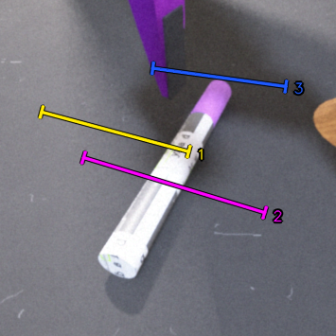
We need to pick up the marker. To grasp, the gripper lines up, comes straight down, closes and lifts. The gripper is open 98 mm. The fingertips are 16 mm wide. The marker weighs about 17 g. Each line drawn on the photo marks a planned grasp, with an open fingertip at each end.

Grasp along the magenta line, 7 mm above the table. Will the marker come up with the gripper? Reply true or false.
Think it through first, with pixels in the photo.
Open fingertips: [83, 157] and [264, 212]
Way in: clear.
The fingers overlap it by 9 mm from their tips.
Width at the pads: 16 mm
Once gripped, the pads press on it head-on.
Weight: about 17 g
Center of mass: [182, 154], 22 mm horizontally from the middle of where it's gripped
The pads can hold that.
Answer: true
